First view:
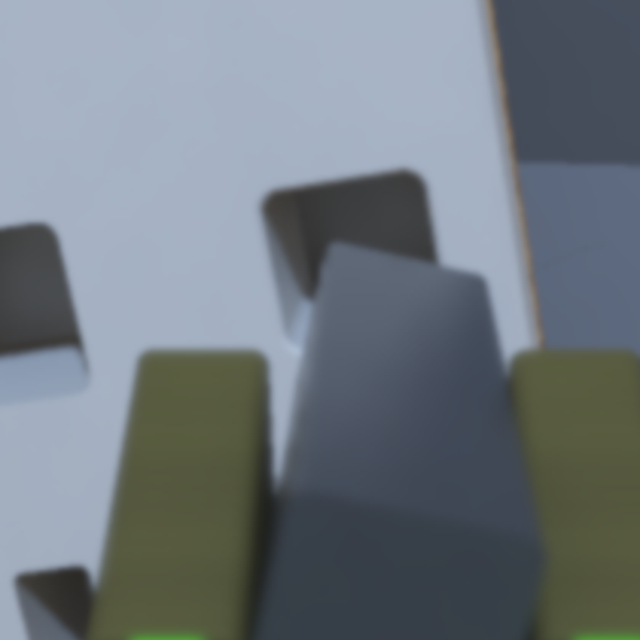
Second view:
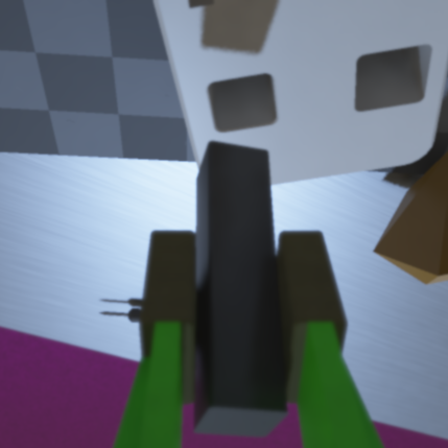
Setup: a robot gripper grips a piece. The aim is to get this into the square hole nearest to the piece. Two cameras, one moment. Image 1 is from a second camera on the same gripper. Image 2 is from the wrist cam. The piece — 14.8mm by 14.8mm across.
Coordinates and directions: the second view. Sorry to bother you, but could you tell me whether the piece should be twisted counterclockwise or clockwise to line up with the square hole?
Counterclockwise
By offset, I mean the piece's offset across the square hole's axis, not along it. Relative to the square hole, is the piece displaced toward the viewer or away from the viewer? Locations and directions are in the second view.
Toward the viewer
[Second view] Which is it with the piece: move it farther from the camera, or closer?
Move it farther from the camera, 1.6 mm.
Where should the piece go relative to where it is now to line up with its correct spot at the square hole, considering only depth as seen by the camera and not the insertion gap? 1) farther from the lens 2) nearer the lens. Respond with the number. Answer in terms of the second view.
1
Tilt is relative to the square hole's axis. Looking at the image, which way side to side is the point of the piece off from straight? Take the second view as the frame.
Right
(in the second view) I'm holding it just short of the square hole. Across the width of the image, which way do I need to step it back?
To the right.
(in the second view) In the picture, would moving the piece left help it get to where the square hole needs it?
No
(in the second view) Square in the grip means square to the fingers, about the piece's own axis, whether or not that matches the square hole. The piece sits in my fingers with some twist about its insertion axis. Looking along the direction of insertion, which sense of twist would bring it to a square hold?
Counterclockwise
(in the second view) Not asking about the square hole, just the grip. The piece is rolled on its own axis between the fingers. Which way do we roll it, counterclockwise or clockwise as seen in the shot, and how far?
Counterclockwise, 13°
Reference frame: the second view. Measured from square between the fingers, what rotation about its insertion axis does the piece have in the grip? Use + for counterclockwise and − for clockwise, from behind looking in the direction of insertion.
-13°
